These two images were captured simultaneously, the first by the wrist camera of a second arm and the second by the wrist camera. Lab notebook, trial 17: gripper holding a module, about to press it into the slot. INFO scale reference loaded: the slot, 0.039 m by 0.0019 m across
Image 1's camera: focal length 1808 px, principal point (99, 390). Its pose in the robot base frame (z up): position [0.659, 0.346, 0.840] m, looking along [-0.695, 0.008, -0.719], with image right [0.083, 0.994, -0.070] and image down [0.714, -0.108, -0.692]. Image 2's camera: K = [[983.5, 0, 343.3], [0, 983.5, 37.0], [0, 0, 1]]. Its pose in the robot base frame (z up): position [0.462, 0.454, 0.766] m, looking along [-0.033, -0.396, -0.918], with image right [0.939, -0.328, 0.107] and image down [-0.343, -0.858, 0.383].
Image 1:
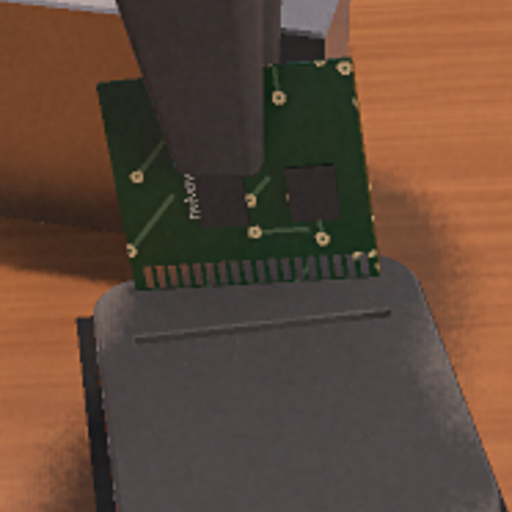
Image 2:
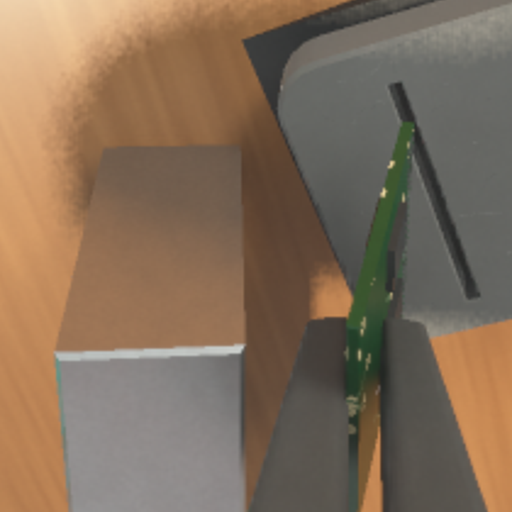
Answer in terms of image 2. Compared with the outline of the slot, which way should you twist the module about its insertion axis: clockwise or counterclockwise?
Twist it counterclockwise.

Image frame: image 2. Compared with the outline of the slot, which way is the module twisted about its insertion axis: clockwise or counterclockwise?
It's twisted clockwise.

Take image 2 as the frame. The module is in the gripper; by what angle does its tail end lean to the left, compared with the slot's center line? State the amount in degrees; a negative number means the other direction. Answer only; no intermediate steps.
11

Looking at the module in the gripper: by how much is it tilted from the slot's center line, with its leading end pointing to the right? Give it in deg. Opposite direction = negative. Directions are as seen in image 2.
11

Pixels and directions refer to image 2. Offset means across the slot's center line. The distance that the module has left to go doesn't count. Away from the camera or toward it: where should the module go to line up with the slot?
Toward it

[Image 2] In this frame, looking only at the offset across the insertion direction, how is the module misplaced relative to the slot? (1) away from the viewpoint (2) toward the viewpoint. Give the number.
1

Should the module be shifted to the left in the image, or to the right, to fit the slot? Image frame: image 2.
It should be shifted to the right.

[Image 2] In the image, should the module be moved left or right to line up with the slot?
Right

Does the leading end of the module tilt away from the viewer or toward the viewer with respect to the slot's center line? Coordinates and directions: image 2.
toward

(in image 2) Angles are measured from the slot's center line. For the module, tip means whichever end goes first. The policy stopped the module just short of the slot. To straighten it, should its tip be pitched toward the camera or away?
Its tip should be pitched away from the camera.
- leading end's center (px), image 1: (255, 282)
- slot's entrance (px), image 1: (262, 326)
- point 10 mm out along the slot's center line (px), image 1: (260, 271)
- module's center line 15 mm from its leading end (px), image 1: (240, 190)
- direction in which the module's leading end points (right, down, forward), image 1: [0.19, 0.90, 0.40]
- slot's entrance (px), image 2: (436, 198)
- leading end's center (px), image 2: (402, 227)
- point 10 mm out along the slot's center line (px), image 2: (439, 241)
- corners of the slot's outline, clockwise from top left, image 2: (387, 86), (401, 82), (479, 299), (467, 301)
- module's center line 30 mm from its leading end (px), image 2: (358, 412)
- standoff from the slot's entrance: 4.6 mm
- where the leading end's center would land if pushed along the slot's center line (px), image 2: (402, 207)
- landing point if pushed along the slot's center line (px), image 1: (256, 307)
